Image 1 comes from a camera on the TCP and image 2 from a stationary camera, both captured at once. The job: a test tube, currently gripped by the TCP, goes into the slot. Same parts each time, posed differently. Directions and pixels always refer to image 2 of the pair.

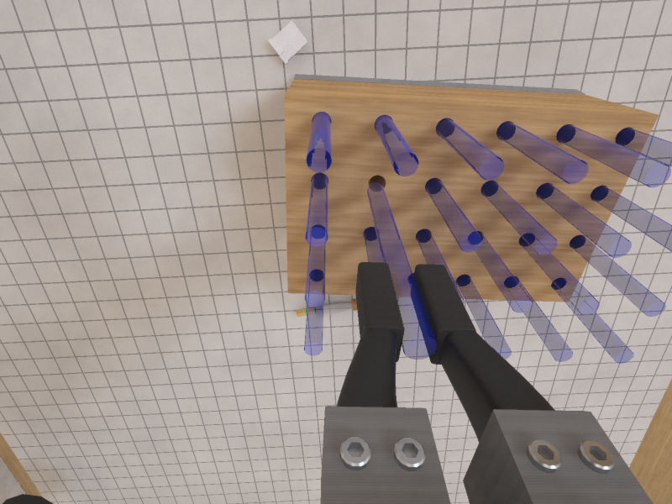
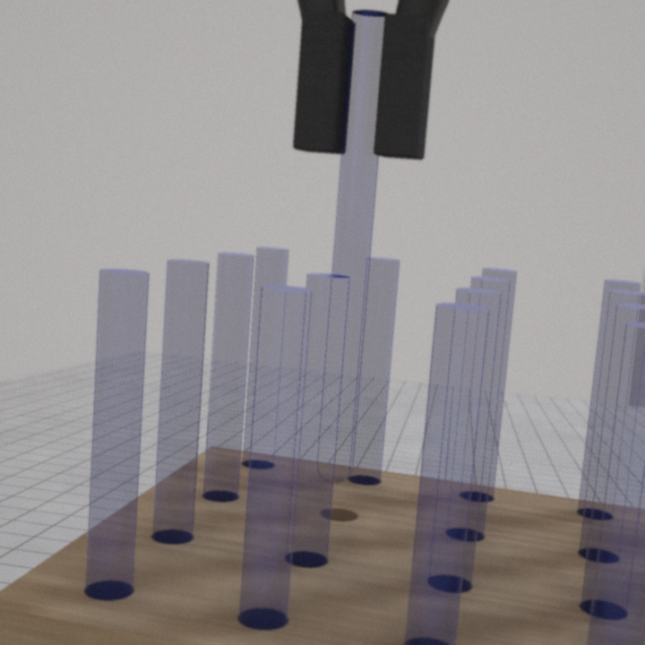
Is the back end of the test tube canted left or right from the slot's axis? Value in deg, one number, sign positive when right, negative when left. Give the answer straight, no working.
0

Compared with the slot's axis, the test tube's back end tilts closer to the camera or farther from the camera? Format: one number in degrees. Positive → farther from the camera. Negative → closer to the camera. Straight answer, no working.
0

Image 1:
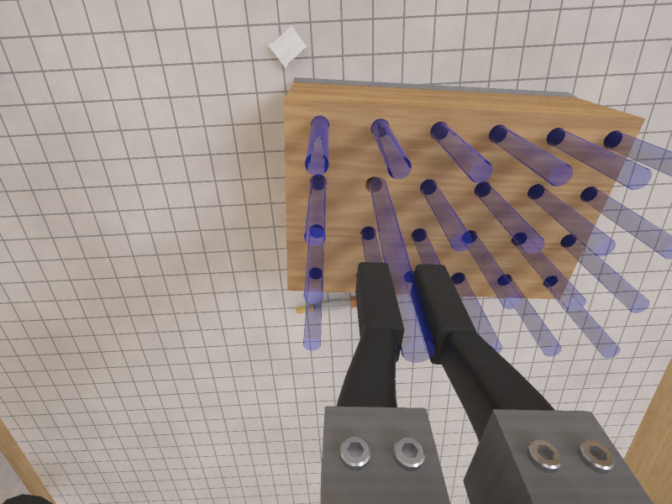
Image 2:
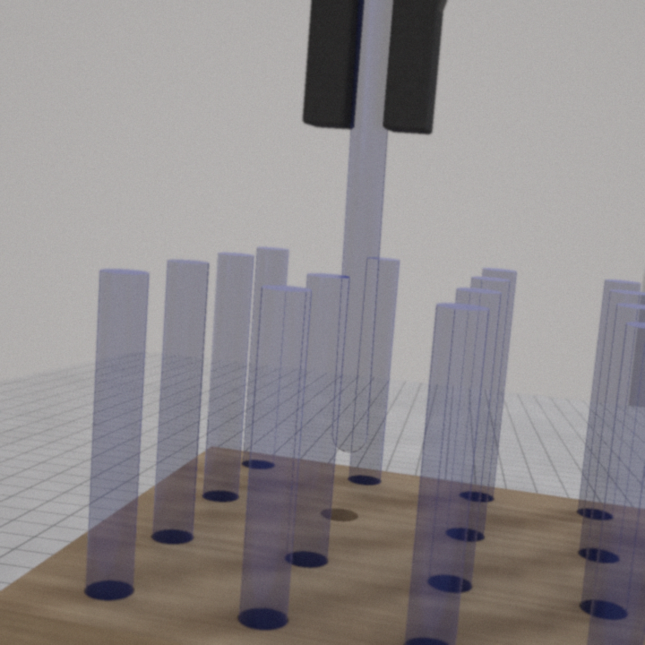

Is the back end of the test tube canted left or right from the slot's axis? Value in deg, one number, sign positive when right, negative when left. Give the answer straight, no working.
-1

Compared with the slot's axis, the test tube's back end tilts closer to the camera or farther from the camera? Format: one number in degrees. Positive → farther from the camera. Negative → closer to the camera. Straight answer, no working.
-2

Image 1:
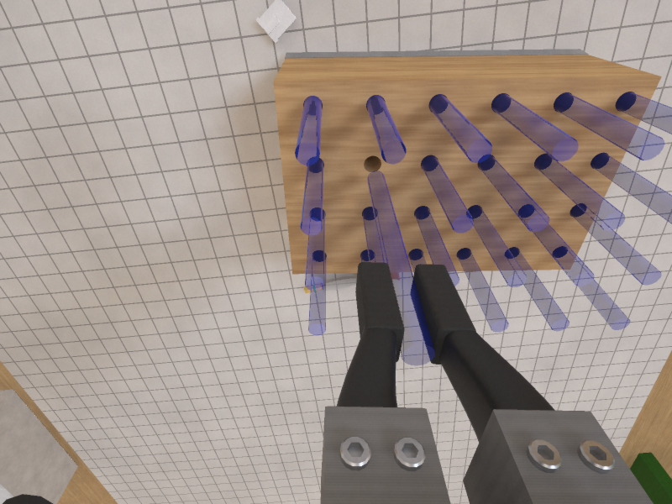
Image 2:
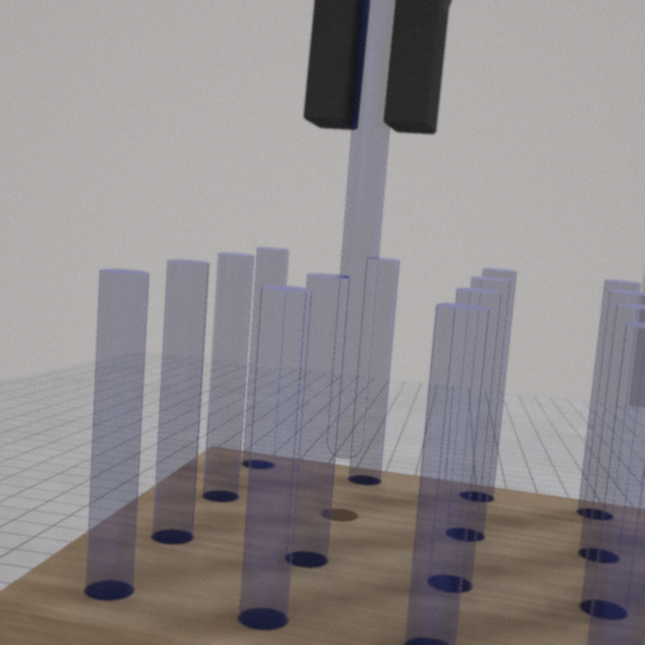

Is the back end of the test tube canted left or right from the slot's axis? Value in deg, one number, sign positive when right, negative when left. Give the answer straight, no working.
0

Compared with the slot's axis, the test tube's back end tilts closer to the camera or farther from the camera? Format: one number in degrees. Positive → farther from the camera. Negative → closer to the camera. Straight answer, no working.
0

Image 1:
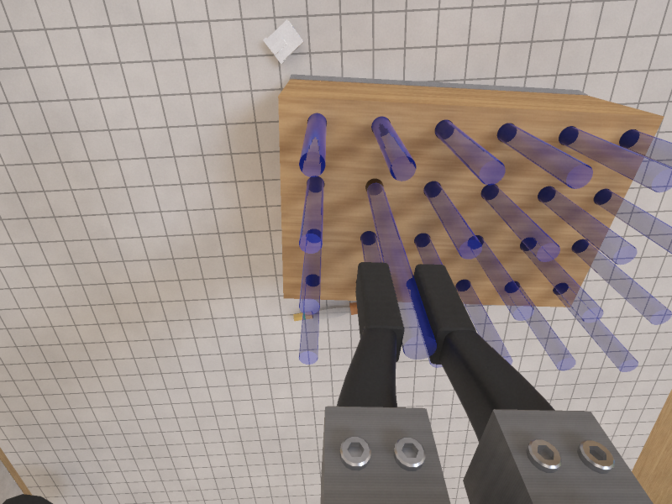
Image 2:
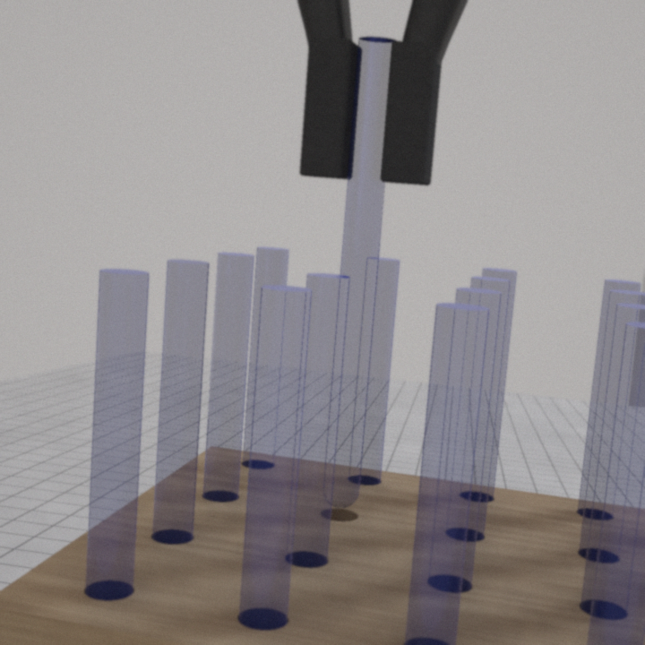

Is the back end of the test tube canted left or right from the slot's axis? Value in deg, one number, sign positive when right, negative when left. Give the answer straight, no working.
0

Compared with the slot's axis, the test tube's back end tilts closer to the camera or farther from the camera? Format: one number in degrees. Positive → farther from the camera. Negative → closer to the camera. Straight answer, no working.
0

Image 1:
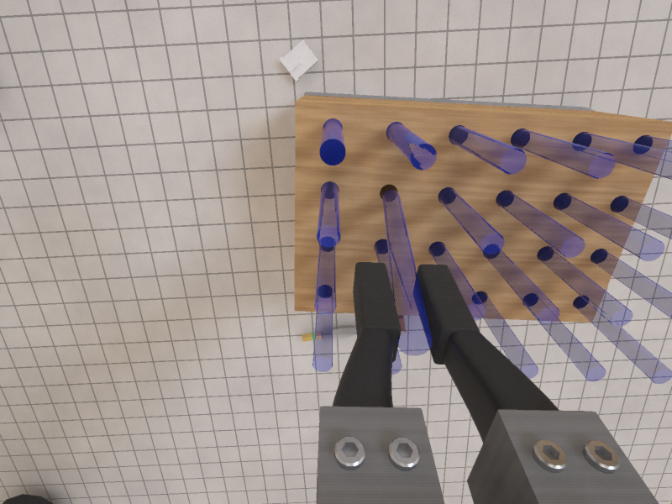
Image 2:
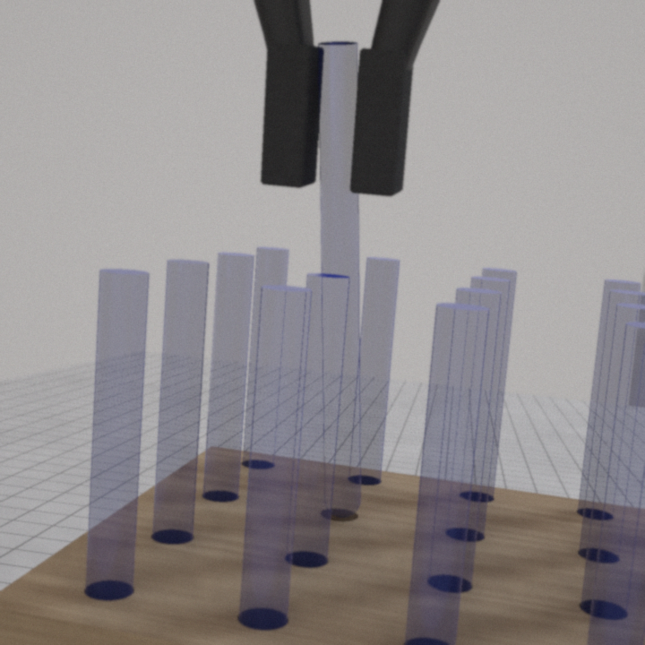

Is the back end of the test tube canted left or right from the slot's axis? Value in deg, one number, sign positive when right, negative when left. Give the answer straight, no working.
-5

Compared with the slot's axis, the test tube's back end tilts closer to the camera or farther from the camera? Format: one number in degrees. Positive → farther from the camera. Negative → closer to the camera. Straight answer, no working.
-2
